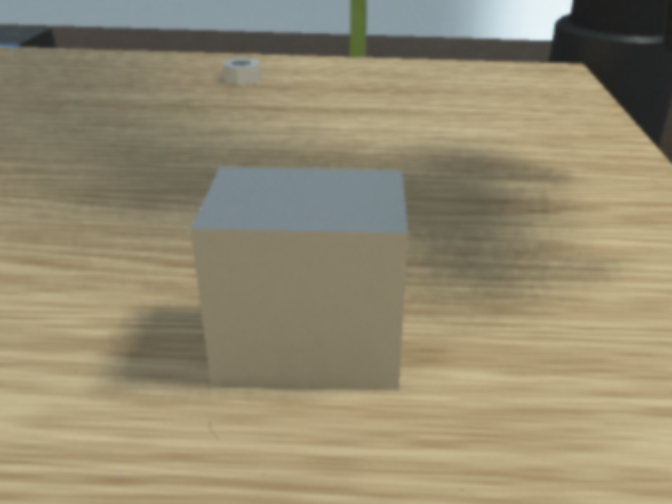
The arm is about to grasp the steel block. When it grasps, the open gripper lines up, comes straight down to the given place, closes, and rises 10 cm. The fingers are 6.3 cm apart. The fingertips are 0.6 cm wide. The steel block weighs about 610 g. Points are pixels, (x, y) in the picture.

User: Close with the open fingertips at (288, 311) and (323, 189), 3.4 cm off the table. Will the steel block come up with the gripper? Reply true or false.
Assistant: true
